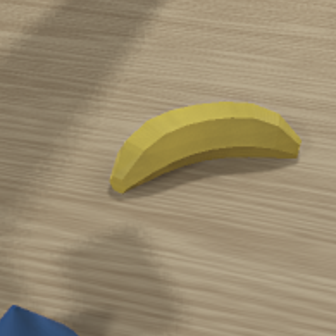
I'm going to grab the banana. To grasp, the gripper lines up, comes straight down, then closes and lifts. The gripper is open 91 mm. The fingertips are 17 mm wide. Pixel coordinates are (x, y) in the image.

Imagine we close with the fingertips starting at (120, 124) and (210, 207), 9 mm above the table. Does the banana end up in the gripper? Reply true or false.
true
